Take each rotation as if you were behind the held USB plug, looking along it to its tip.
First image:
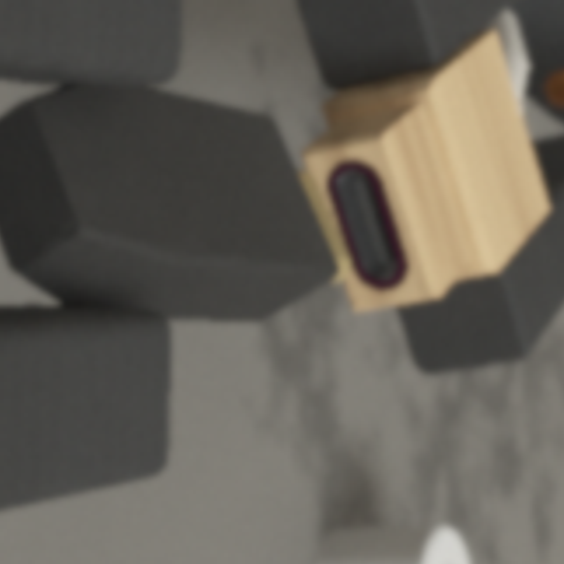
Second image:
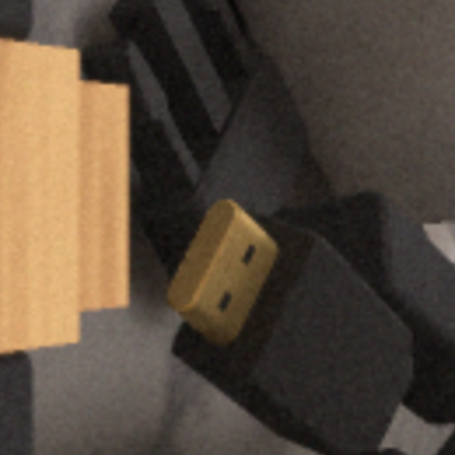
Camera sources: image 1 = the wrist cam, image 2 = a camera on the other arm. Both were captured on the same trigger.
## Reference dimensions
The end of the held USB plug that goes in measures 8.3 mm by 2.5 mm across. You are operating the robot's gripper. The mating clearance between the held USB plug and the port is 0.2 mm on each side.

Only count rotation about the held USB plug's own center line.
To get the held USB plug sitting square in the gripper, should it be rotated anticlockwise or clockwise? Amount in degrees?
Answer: 30 degrees clockwise
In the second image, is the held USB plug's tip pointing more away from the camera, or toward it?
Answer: toward
